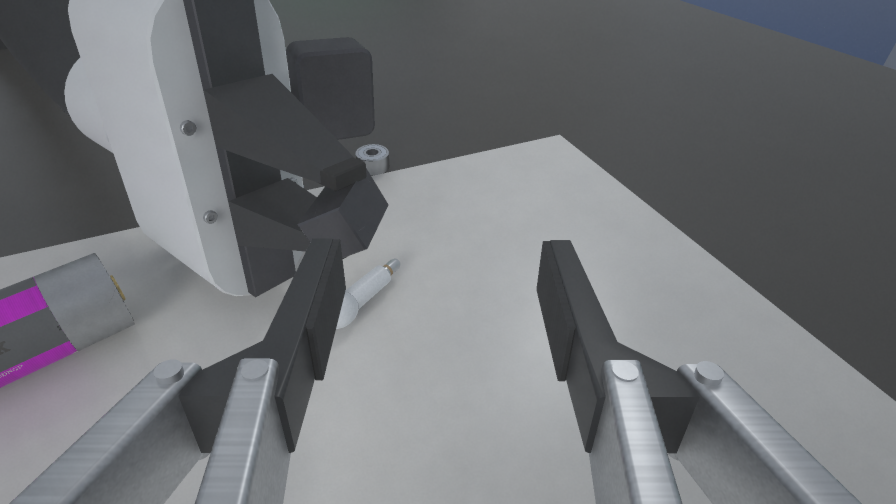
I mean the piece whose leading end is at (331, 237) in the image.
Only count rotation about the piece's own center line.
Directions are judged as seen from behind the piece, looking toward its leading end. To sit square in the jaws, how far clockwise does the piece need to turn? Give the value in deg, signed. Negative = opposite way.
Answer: -28.9

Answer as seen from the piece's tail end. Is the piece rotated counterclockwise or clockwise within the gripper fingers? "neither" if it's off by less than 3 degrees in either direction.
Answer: Clockwise

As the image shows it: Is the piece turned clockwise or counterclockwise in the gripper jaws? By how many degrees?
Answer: 28.9 degrees counterclockwise

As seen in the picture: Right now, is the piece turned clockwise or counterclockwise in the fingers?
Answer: Counterclockwise
